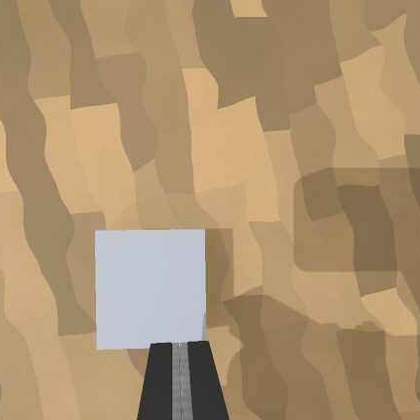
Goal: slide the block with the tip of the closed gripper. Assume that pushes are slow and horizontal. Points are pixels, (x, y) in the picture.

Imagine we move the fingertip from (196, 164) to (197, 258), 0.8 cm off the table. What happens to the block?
It slides, and turns clockwise by about 35° (seen from above).
